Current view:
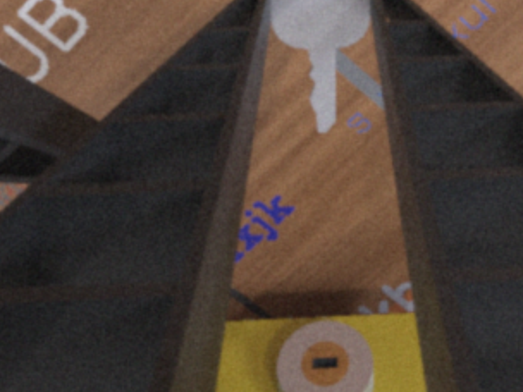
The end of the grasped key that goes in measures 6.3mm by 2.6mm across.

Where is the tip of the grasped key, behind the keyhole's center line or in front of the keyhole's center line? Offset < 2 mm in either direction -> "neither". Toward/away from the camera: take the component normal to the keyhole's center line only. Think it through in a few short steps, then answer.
Tip at (322, 128), keyhole at (325, 363)
Gap along the axis ≈ 65.2 mm
Pushed straight in, it lands at (329, 352)
Its miss has a component of 10.0 px away from the viewer
Scale that way ≈ 3.66 px/mm
Offset = 10.0 / 3.66 = 2.7 mm
=> Behind
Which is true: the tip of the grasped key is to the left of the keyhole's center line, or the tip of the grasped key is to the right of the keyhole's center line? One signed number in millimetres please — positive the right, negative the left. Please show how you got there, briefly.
Tip at (322, 128), keyhole at (325, 363)
Gap along the axis ≈ 65.2 mm
Pushed straight in, it lands at (329, 352)
Its miss has a component of 4.5 px to the right
Scale that way ≈ 3.92 px/mm
Offset = 4.5 / 3.92 = 1.1 mm
=> 1.1
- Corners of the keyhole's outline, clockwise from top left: (312, 358), (338, 357), (338, 368), (312, 369)
